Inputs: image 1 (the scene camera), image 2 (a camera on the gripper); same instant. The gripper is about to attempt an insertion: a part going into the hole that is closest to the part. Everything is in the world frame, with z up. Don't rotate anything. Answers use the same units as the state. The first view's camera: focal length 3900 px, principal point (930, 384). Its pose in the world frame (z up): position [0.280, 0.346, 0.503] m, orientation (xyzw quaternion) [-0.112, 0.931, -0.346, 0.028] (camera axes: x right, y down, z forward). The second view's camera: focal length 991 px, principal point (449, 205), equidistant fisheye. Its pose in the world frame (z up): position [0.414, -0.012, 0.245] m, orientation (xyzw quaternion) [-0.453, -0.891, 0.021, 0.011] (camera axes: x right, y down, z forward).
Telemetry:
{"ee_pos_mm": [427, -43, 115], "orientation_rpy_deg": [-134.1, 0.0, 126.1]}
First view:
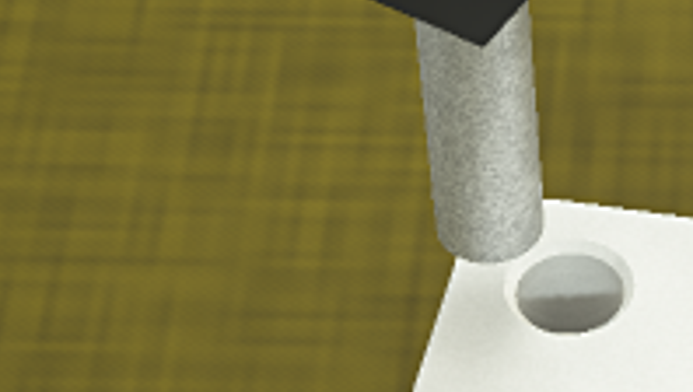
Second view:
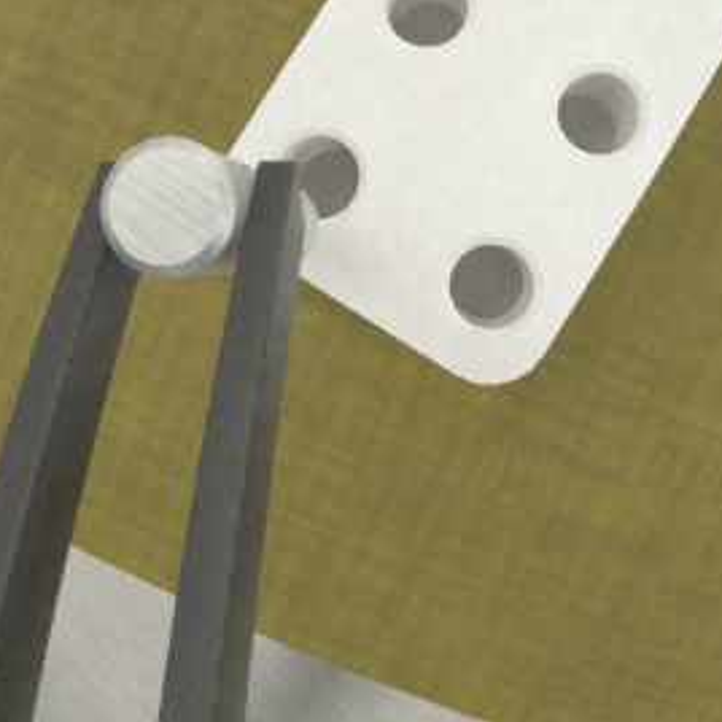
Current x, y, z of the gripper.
[427, -43, 115]

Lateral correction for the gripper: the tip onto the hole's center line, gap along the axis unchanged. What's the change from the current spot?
[-12, -1, 0]
